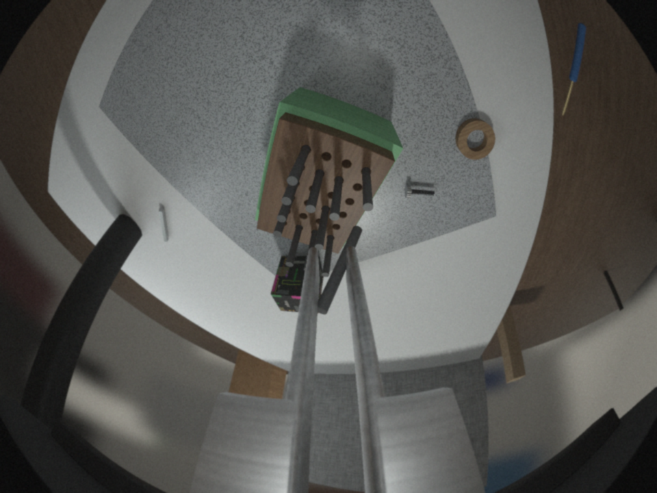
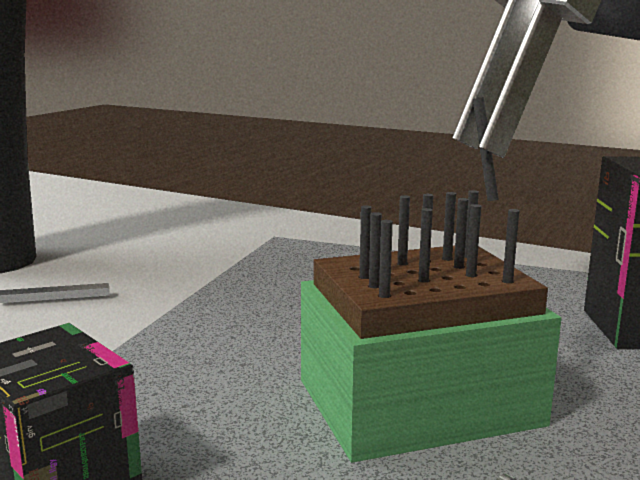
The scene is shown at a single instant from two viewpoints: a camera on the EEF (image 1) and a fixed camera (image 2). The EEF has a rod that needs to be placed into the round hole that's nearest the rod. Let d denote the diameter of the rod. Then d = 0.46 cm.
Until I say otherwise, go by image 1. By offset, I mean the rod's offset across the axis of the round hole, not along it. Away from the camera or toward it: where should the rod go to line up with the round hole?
Away from it
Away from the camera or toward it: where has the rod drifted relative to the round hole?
Toward it
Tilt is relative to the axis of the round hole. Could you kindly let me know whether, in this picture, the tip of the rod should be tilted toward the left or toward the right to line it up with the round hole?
The tip should be tilted toward the left.
